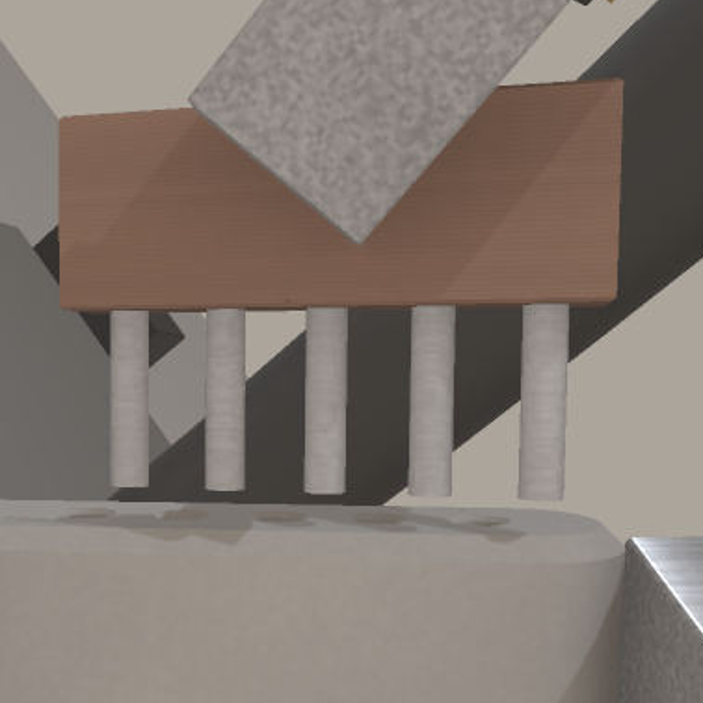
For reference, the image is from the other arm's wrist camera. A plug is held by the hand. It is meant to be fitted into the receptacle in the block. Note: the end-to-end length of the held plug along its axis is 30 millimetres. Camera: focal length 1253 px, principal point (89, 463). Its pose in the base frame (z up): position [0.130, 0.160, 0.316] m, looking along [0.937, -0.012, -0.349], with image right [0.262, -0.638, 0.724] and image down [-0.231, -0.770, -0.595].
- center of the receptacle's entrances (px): (278, 516)
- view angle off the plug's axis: 84°
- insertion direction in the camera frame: [0.02, 0.99, 0.15]
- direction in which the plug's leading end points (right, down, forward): [0.00, 1.00, 0.08]
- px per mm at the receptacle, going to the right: 12.2
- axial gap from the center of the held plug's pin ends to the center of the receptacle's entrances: 2.9 mm
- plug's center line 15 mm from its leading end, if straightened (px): (326, 299)
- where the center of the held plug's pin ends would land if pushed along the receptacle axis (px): (324, 528)
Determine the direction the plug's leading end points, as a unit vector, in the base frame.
[-0.15, -0.77, -0.62]
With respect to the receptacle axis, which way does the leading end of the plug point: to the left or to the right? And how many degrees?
0°
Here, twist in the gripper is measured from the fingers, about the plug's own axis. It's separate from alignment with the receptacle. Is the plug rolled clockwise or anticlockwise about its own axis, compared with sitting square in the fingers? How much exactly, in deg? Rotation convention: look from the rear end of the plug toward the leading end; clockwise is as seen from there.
9° clockwise
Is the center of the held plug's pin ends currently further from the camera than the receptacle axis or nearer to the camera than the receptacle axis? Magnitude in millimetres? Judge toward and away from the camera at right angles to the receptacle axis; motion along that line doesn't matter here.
4.5 mm nearer
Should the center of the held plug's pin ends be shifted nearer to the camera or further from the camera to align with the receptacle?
further
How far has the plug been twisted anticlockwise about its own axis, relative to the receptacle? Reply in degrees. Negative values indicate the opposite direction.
-9
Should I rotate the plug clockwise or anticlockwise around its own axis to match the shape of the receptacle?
anticlockwise
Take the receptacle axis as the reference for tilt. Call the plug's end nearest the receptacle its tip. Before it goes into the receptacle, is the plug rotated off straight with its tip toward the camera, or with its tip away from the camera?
It's rotated with its tip toward the camera.
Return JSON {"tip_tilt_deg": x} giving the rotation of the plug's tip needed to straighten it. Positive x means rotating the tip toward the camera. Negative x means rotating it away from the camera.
{"tip_tilt_deg": -4}
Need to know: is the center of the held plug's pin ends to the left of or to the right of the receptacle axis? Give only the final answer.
right
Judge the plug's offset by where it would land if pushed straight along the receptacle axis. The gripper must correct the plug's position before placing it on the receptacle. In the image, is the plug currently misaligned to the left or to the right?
To the right
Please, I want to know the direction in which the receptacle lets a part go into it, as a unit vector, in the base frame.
[-0.08, -0.77, -0.63]
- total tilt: 4°
